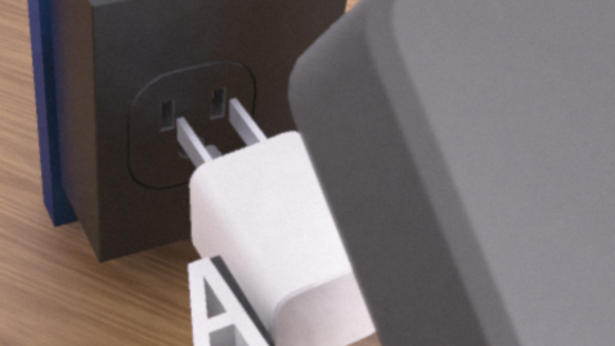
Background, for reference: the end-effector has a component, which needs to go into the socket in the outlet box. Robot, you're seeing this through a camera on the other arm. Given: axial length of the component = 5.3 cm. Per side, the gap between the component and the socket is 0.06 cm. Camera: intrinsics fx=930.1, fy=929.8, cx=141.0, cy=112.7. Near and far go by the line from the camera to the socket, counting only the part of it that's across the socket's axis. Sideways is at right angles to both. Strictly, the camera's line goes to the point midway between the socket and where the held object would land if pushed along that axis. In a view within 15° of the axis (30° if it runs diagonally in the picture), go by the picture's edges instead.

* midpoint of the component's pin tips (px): (206, 134)
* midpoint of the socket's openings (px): (192, 127)
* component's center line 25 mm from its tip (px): (260, 212)
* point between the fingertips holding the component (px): (281, 248)
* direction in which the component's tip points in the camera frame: [-0.40, -0.63, 0.67]
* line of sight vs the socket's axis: 45°

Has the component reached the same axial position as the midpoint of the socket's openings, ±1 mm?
no
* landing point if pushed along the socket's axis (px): (192, 114)

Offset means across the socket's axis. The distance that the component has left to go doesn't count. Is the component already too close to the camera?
Yes

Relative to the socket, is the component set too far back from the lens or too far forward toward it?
Too far forward toward the lens, 3.5 mm.

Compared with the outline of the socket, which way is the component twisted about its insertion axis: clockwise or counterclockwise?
It's twisted counterclockwise.

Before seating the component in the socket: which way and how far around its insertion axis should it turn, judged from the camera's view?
clockwise 6°

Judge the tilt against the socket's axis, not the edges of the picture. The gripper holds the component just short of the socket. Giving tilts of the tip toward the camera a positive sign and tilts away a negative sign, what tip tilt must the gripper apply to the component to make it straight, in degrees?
-6°

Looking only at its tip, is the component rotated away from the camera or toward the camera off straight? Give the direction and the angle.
Toward the camera, 6°
